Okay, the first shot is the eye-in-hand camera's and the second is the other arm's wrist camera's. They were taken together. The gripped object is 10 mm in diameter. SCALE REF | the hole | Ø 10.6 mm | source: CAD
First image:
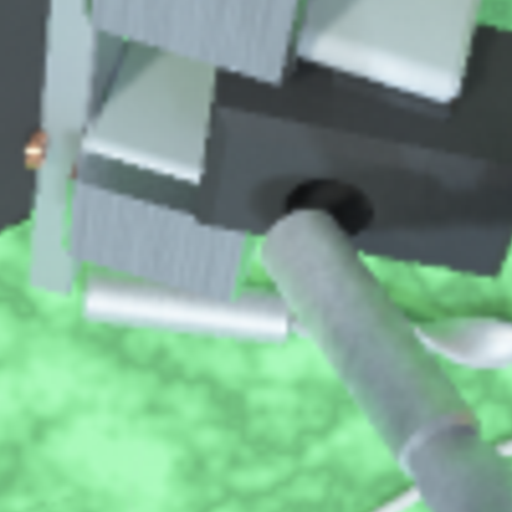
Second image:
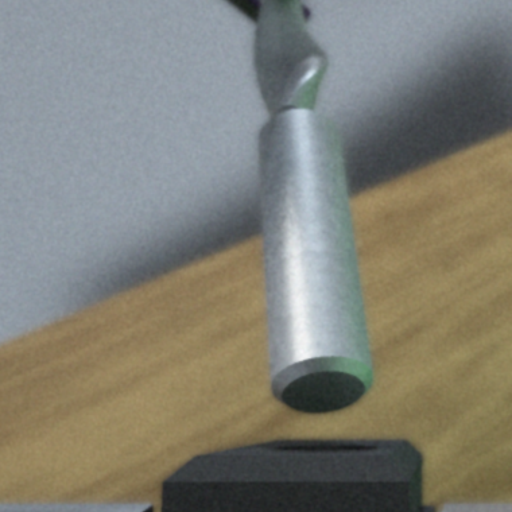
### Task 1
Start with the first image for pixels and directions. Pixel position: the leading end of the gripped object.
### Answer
(295, 238)

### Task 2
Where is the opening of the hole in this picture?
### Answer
(328, 209)

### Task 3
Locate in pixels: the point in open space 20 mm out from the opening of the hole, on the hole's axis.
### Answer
(317, 341)

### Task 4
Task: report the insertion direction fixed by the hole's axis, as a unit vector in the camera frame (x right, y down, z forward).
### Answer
[-0.03, -0.83, 0.56]

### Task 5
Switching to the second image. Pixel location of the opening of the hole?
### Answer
(327, 447)

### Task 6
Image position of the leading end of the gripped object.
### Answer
(323, 393)

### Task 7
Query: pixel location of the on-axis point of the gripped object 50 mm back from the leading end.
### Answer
(291, 64)

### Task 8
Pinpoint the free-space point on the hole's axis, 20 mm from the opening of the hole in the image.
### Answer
(331, 249)

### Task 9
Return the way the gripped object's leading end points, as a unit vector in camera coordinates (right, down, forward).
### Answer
[0.17, 0.79, -0.59]

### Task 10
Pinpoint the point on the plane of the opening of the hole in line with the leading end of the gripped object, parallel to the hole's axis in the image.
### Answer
(322, 449)

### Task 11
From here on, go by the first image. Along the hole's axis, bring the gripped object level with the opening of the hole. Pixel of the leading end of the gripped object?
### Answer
(298, 204)

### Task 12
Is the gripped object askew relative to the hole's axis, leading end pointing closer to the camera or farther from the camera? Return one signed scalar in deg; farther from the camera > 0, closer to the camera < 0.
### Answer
+8

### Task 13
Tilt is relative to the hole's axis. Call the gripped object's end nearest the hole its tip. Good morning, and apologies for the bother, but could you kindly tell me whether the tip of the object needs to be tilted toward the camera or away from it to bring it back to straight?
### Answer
Toward

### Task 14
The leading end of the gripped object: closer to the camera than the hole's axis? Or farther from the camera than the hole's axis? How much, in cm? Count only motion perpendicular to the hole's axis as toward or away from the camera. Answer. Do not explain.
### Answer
closer, 0.03 cm

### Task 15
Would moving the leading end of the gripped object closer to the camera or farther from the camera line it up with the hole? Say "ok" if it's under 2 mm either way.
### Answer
ok

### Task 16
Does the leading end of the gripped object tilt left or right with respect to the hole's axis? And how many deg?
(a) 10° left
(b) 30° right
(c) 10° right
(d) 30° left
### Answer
d

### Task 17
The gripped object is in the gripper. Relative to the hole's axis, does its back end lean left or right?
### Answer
right

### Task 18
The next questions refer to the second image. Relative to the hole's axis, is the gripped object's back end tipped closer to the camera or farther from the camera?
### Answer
farther

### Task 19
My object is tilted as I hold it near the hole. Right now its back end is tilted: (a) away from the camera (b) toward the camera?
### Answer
a
